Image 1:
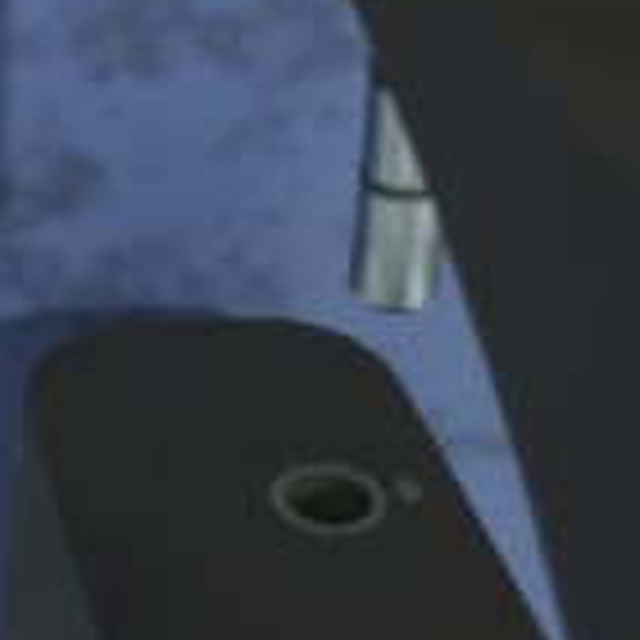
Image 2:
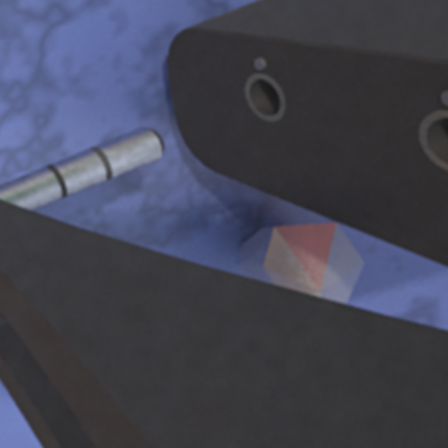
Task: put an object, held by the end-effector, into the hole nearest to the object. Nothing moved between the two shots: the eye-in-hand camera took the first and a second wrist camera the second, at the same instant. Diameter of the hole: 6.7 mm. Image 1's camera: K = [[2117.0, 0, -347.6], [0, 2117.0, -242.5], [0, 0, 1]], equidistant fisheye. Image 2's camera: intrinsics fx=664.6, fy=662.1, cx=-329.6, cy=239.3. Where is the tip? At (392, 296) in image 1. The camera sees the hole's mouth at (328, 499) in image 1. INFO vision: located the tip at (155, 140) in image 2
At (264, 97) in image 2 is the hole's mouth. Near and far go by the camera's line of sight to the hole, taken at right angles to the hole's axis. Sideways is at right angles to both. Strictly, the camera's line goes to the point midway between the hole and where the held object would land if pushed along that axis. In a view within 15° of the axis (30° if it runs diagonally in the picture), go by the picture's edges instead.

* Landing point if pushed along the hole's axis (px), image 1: (349, 521)
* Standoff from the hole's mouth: 19.1 mm
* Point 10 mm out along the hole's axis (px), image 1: (349, 386)
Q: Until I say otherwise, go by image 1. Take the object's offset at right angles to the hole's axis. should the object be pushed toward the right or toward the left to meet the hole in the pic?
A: toward the left
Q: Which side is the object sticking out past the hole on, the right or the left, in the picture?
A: right
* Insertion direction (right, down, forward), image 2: [0.91, -0.35, -0.20]
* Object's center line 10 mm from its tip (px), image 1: (407, 166)
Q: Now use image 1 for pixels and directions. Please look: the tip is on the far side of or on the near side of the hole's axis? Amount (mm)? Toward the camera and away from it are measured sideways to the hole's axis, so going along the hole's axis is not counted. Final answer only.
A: 2.3 mm to the near side
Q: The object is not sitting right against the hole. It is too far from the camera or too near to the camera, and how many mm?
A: Too near to the camera, by 2.3 mm.
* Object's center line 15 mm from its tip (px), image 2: (66, 177)
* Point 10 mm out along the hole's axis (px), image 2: (201, 120)
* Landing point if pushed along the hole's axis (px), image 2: (277, 96)
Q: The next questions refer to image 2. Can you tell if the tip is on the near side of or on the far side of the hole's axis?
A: Near side
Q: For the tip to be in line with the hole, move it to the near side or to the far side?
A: Far side
